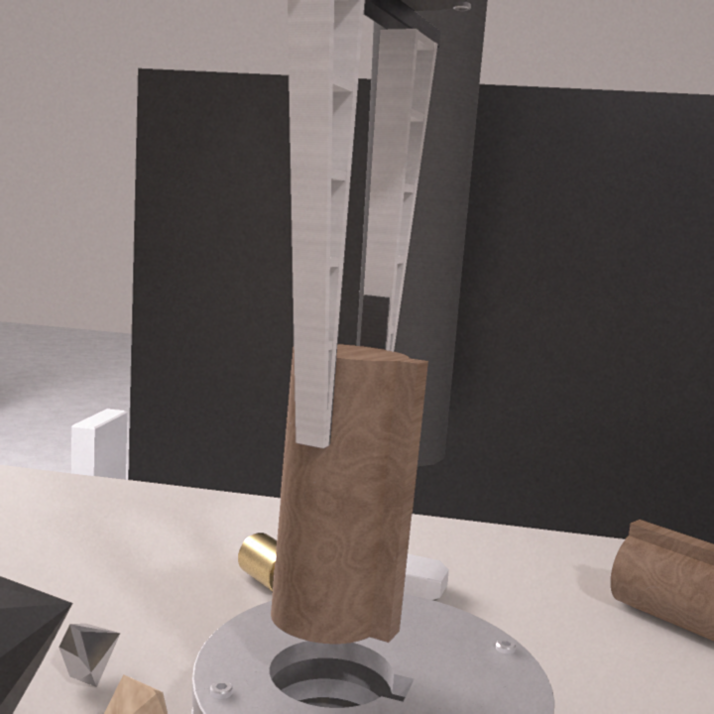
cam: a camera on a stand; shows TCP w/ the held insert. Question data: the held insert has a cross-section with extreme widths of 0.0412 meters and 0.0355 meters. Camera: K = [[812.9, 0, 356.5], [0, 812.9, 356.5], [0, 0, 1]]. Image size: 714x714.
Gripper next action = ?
Tilt the held insert's tail end 2 degrees nearer to the camera, pivoting on its bottom. Twist it 6 degrees anticlockwise, as seen from its tail end. Shift the held insert 2.9 mm to the right. Then push it straight in.
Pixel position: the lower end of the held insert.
[326, 617]
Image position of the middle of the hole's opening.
[331, 671]
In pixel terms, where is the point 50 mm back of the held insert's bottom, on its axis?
[340, 465]
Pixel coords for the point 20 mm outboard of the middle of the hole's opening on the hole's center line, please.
[335, 613]
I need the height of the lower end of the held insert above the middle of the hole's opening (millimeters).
17.9 mm
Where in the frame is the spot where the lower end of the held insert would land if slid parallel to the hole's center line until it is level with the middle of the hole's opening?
[322, 668]
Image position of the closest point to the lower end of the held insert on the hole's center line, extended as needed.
[335, 619]
